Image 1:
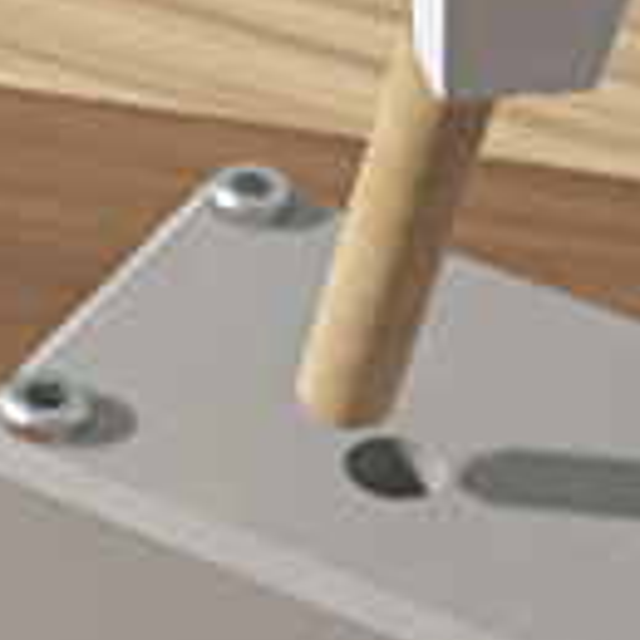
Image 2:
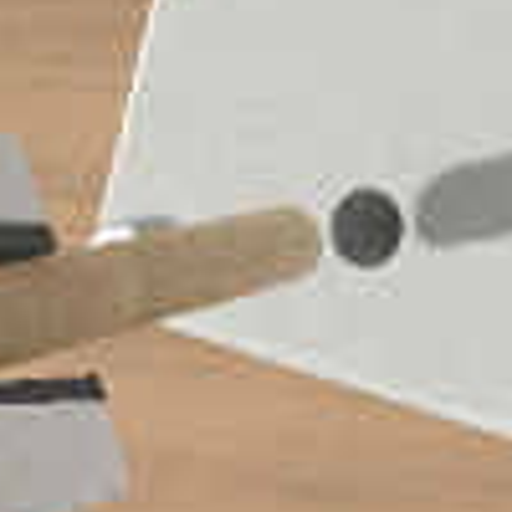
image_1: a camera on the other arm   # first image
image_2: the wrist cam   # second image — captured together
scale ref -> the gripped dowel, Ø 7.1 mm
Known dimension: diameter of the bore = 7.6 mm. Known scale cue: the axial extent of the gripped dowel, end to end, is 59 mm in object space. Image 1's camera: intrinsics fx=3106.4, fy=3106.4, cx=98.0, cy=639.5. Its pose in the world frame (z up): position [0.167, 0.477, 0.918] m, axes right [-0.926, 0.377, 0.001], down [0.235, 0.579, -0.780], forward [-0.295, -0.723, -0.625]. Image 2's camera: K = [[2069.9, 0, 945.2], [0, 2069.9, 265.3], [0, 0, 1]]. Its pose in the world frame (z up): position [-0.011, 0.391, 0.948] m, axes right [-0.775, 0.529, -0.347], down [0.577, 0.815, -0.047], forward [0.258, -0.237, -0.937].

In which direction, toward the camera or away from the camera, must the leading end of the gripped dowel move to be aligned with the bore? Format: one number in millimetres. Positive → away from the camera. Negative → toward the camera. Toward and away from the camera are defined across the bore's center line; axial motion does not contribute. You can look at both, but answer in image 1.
1.3
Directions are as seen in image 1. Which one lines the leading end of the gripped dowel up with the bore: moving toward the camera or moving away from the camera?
Away
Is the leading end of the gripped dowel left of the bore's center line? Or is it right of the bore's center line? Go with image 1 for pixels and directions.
Left
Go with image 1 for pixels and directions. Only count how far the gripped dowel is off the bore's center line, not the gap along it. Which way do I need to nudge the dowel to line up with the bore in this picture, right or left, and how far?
Right, 4.4 mm
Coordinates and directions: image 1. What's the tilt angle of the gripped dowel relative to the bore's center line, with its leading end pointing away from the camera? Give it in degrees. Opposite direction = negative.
9
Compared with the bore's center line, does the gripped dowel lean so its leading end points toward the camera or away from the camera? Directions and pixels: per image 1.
Away
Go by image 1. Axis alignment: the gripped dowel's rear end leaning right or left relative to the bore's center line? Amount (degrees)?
Right, 5°
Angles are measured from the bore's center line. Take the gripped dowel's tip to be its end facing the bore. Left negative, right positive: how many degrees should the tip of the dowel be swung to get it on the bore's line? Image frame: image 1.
5°
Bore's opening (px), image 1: [394, 467]
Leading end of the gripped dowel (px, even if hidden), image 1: [344, 402]
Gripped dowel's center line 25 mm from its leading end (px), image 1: [426, 141]
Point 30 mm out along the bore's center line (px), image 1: [463, 113]
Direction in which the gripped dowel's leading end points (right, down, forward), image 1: [-0.15, 0.62, 0.77]
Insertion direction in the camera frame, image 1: [-0.09, 0.75, 0.66]
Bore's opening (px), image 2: [366, 227]
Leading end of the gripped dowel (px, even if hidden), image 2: [289, 242]
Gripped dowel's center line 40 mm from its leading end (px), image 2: [28, 309]
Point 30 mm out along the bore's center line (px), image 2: [166, 213]
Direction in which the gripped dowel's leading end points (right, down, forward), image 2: [0.15, -0.13, 0.98]
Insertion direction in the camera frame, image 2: [0.25, 0.02, 0.97]
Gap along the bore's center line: 6.0 mm
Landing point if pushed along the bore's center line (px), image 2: [325, 244]
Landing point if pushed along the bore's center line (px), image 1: [332, 467]
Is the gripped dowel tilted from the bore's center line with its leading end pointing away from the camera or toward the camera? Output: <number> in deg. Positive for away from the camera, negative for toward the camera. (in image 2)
6
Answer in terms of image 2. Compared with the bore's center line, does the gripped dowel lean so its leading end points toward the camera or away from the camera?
Away
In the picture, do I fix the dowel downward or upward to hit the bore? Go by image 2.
Fix it upward in the picture.
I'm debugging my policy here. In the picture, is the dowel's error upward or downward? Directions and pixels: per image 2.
Downward
